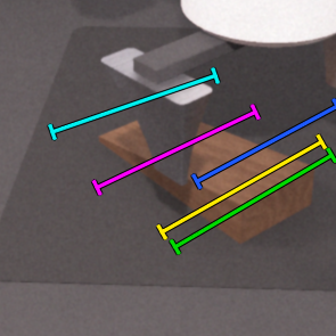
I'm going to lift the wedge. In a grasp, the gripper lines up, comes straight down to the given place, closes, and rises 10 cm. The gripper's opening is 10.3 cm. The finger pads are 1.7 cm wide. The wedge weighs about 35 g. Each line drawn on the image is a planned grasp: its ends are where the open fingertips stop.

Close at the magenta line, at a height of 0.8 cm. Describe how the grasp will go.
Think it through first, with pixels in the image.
Open fingertips: (97, 187) and (255, 112)
Way in: clear.
The fingers overlap it by 0.3 cm from their tips.
Width at the pads: 4.4 cm
Once gripped, the pads press on it head-on.
Weight: about 35 g
Center of mass: (217, 171), 2.6 cm horizontally from the middle of where it's gripped
The pads can hold that.
Answer: It's held firmly, and lifts cleanly.
